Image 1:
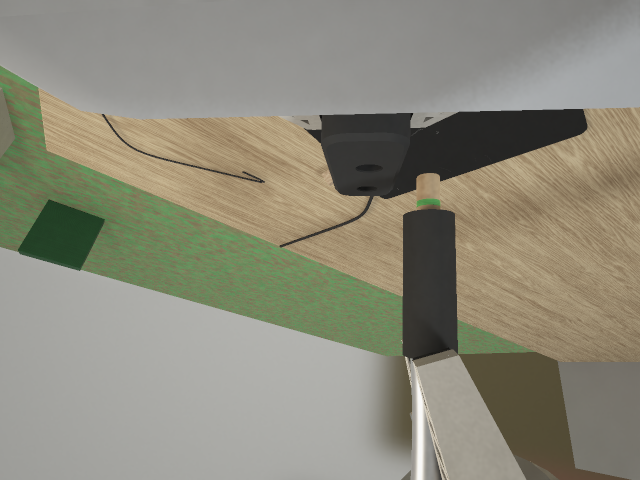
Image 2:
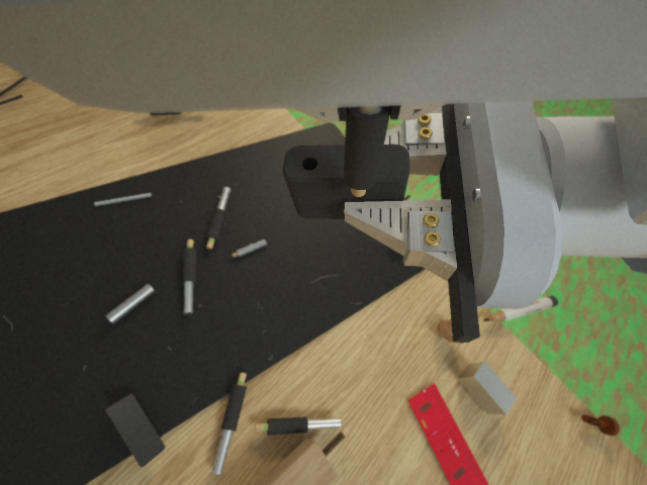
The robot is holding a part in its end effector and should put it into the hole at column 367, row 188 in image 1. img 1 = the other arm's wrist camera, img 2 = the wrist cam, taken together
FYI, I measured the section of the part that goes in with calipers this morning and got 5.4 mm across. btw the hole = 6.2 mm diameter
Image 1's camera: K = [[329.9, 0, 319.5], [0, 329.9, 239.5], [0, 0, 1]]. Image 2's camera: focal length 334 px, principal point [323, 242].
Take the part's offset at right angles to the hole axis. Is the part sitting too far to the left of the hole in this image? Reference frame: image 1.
No
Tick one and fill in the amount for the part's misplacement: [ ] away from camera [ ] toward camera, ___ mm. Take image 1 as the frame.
Toward camera, 19 mm
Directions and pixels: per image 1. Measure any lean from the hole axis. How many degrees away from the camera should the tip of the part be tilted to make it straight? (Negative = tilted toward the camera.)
-4°
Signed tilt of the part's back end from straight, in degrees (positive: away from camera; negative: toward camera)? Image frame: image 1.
-4°
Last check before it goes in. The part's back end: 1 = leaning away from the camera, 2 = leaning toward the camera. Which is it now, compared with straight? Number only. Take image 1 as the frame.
2
